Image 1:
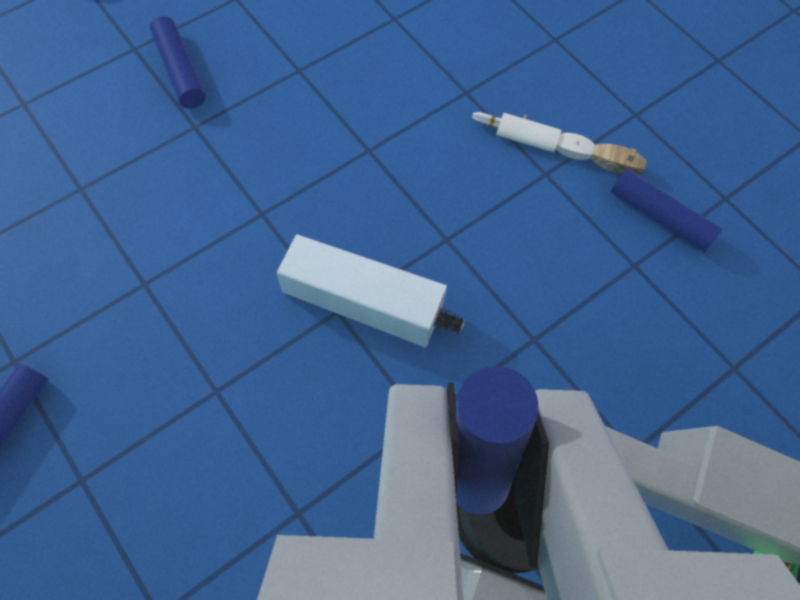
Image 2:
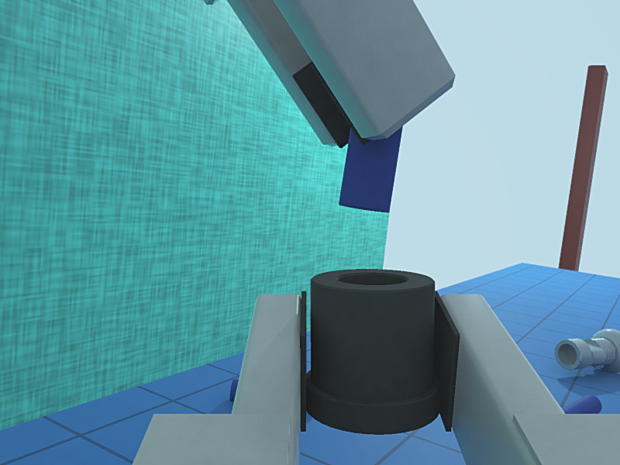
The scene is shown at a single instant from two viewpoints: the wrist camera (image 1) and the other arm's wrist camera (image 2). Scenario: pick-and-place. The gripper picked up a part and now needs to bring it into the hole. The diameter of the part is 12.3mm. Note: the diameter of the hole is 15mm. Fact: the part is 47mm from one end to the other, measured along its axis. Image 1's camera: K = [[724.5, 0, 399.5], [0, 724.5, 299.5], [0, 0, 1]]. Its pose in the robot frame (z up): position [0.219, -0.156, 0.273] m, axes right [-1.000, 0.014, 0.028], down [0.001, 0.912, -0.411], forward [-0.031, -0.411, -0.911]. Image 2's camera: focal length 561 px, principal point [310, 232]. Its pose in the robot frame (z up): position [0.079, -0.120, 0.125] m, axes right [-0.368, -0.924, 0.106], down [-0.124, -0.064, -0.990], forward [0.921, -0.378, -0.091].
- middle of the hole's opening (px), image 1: [526, 506]
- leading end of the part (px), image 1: [479, 484]
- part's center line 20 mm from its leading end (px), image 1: [485, 456]
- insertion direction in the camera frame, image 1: [0.01, 0.32, 0.95]
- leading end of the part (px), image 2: [363, 208]
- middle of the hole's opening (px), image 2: [372, 278]
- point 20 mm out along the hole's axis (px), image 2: [372, 186]
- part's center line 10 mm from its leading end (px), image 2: [370, 167]
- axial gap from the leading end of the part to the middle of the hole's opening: 14.7 mm
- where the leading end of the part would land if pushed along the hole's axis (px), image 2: [363, 269]
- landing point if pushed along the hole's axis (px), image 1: [473, 489]
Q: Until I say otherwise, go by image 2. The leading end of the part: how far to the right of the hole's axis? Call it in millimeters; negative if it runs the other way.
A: -2.0
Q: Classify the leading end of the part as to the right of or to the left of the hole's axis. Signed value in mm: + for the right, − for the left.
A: -2.0
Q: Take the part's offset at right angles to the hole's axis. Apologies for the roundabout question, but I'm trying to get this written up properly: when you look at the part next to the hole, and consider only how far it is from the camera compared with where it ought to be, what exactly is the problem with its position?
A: It's too far from the camera
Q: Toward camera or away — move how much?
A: 12.4 mm toward the camera.
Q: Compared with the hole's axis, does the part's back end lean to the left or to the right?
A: right
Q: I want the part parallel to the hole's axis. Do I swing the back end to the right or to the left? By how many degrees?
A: left, 8.5°
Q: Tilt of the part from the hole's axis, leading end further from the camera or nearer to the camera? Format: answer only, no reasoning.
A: nearer
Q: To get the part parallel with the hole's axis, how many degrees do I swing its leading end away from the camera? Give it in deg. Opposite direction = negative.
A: 6.2
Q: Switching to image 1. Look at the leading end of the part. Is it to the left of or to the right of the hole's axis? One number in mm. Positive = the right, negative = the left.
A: -11.9
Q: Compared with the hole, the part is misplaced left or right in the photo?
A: Left
